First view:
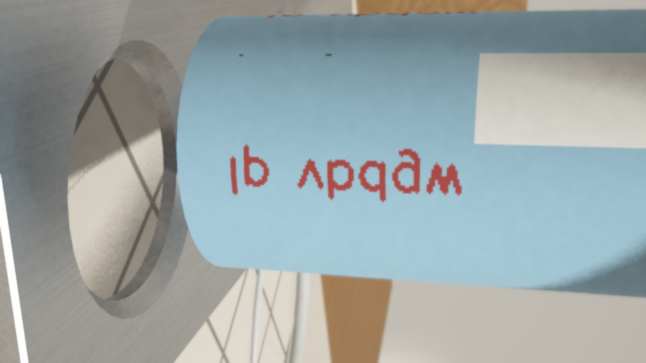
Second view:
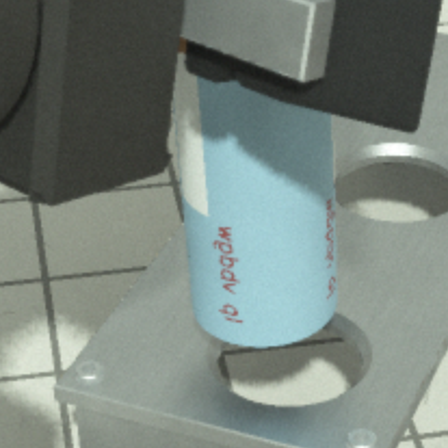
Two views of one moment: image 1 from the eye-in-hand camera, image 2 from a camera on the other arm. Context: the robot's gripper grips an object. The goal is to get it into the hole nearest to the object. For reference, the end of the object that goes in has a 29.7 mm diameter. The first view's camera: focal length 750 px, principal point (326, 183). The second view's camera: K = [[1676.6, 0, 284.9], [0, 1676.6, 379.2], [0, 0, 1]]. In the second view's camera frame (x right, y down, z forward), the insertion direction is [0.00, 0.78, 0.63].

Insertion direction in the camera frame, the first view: [-0.98, -0.05, 0.21]
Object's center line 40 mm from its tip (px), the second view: (254, 133)
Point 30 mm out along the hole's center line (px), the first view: (380, 192)
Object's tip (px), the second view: (264, 300)
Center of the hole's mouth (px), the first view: (142, 179)
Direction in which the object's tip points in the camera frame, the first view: [-0.97, -0.04, 0.25]
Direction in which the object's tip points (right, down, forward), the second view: [0.04, 0.76, 0.65]
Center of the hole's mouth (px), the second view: (289, 352)
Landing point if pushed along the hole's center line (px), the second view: (265, 347)
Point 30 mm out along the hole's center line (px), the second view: (289, 232)
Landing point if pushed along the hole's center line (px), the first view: (138, 138)
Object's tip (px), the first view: (231, 142)

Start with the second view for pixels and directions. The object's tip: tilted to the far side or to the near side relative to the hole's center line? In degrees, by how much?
Far side, 2 degrees

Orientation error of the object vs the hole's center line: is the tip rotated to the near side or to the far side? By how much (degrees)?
Far side, 2 degrees

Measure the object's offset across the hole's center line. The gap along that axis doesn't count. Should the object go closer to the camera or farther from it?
Closer
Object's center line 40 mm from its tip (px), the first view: (583, 152)

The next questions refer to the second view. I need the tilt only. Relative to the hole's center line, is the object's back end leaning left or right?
Left

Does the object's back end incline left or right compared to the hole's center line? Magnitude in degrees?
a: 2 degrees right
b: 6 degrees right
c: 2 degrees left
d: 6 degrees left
c

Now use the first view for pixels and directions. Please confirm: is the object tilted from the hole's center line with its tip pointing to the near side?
No

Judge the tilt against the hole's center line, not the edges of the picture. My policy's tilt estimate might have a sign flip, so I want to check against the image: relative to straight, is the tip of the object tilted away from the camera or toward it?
The tip is tilted away from the camera.

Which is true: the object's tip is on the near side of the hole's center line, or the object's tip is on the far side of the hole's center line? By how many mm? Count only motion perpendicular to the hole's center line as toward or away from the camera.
Near side, 1.6 mm

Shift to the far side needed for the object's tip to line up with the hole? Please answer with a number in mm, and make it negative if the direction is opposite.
+1.6
